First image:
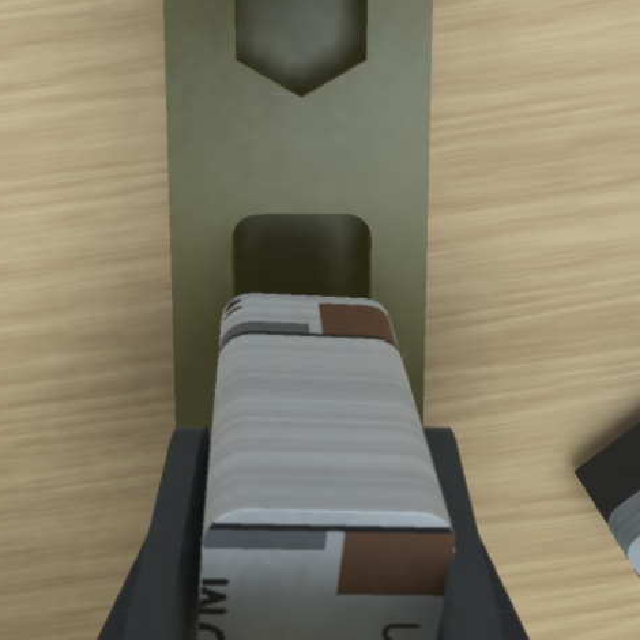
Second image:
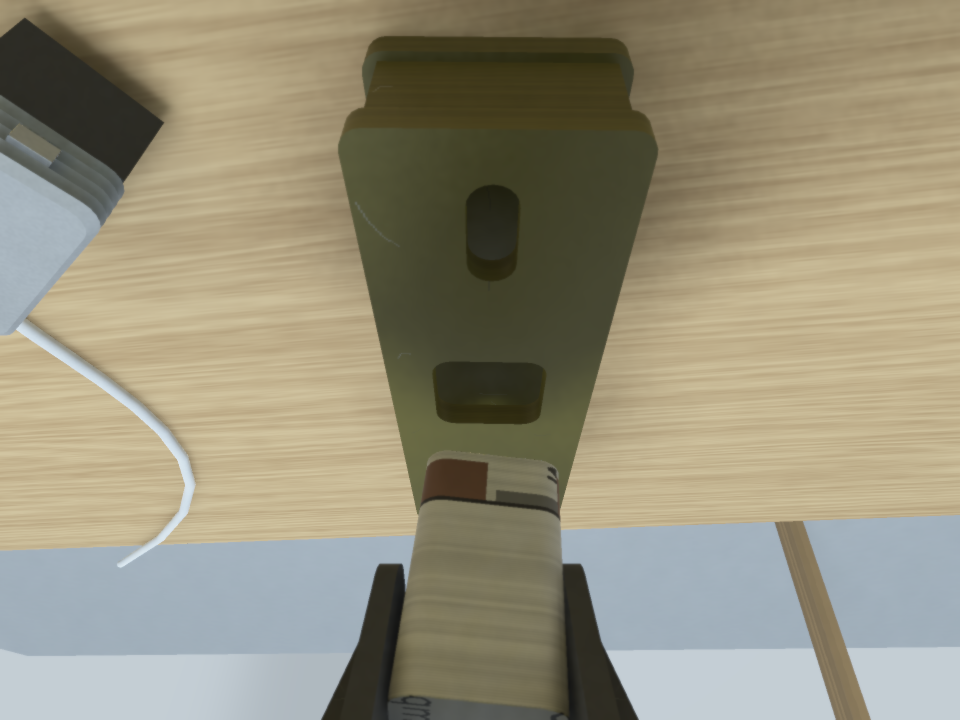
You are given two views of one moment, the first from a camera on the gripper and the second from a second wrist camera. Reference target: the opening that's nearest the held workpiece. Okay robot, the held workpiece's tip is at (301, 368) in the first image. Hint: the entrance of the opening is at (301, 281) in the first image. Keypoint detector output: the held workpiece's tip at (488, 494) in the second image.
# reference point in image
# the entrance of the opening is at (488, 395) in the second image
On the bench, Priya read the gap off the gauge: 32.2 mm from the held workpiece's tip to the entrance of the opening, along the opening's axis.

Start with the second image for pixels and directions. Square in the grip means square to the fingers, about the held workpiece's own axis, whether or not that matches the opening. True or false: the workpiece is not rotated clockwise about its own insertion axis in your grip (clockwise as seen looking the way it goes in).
False
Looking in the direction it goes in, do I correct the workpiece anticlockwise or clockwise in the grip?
anticlockwise
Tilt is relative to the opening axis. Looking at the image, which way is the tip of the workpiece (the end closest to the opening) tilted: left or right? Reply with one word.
right
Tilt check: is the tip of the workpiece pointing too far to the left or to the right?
right
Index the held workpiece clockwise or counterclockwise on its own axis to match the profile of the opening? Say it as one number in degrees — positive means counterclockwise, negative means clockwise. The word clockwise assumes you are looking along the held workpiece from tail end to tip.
+4.7
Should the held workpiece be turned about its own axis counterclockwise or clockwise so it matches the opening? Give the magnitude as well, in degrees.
Counterclockwise, 4.7 degrees
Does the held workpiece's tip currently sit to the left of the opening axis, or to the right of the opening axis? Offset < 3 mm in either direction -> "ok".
ok
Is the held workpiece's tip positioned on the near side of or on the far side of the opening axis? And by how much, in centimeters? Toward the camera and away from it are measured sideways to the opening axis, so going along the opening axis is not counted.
Near side, 0.56 cm
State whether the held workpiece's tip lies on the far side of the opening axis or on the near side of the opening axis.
Near side
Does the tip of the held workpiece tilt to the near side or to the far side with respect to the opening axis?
Far side
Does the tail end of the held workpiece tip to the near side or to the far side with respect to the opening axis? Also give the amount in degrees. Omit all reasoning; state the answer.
Near side, 10.4 degrees
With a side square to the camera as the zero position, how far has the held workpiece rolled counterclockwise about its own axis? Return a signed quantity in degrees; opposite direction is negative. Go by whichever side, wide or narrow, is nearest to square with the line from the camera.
-3.6
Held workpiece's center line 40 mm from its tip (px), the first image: (317, 548)
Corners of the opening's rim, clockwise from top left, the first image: (231, 214), (371, 213), (370, 346), (233, 347)
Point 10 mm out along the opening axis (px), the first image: (302, 296)
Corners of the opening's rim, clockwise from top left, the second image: (430, 361), (548, 362), (538, 424), (437, 422)
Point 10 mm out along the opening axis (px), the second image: (488, 425)
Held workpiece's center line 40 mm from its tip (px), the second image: (476, 675)
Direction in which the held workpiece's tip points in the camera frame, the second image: [0.07, -0.66, 0.74]
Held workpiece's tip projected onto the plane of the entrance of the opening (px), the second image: (489, 383)
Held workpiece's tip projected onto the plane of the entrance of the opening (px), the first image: (301, 305)
